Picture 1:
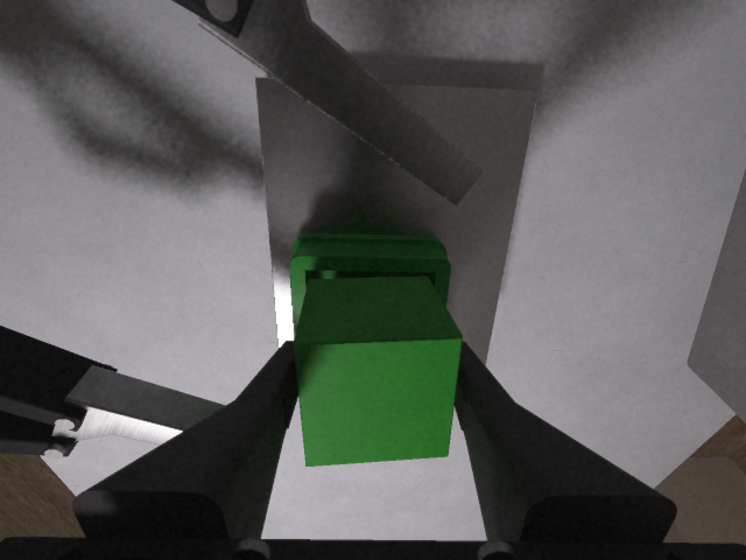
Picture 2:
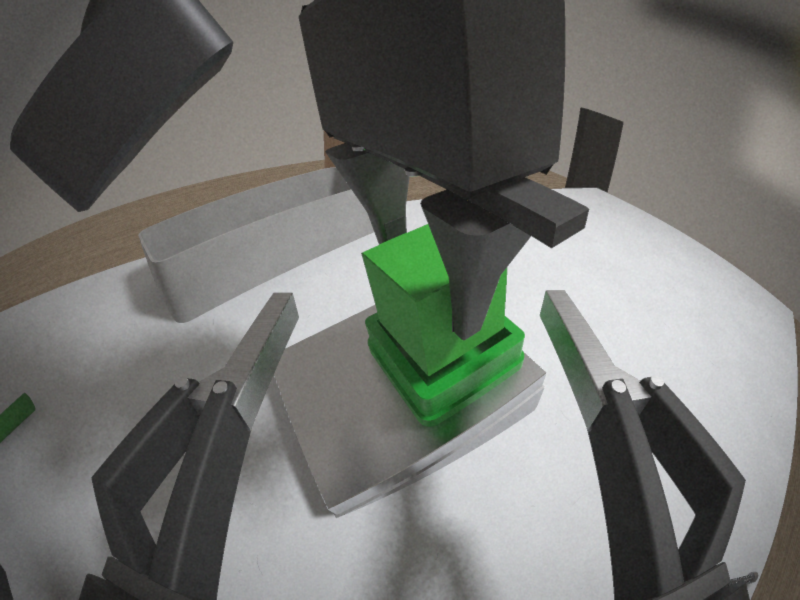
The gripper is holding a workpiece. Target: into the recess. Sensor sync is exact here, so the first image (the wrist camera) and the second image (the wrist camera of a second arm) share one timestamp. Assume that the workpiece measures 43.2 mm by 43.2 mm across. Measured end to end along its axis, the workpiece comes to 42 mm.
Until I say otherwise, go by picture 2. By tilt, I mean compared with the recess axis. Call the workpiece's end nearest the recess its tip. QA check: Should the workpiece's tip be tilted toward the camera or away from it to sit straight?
The tip should be tilted 2° away from the camera.
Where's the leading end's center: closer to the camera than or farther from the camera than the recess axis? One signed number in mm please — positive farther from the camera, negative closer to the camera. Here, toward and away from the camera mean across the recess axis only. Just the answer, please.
-0.9
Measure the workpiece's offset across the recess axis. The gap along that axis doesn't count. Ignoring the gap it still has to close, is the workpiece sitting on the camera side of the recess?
Yes
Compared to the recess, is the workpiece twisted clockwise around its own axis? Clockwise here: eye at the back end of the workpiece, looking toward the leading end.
No
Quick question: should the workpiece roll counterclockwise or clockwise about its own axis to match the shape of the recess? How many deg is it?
Clockwise, 2 degrees
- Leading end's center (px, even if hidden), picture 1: (368, 328)
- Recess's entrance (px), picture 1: (369, 328)
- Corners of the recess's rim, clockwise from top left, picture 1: (305, 270), (435, 272), (424, 378), (310, 377)
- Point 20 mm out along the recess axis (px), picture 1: (370, 358)
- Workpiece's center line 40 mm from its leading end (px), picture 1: (378, 402)
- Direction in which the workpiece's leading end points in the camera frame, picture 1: [-0.09, -0.38, 0.92]
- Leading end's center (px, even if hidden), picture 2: (440, 325)
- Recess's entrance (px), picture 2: (442, 327)
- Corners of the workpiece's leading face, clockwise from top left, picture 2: (381, 322), (448, 287), (502, 328), (428, 375)
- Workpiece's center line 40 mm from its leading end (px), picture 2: (431, 255)
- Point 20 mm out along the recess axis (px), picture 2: (440, 296)
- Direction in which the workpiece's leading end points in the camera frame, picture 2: [0.16, 0.76, 0.63]
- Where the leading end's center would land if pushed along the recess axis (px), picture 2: (440, 328)
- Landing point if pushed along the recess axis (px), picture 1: (368, 325)
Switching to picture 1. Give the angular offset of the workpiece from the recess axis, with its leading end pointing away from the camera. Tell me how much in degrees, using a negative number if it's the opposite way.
0
